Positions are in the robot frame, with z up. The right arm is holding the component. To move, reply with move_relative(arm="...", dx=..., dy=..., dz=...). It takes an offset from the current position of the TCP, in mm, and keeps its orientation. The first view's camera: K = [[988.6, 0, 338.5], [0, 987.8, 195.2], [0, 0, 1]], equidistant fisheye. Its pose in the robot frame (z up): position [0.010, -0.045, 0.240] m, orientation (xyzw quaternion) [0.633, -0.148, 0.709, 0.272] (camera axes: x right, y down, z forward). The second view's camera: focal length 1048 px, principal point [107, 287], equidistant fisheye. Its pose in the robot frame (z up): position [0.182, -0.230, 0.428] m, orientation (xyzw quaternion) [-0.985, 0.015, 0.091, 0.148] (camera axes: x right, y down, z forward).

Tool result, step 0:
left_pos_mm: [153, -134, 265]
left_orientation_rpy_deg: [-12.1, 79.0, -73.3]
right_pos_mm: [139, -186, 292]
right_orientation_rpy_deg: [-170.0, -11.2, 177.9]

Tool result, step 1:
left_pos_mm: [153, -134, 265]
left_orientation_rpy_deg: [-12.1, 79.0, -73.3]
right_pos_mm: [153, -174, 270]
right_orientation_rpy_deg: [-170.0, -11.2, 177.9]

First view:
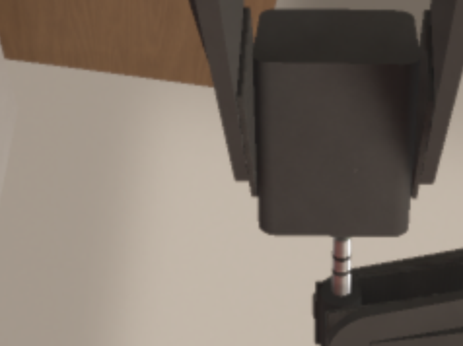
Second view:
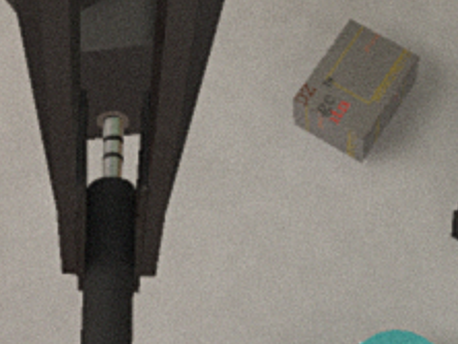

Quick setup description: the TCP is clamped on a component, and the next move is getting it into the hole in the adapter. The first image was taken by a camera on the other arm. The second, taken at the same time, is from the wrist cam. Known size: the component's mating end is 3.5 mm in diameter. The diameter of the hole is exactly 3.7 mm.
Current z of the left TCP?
265
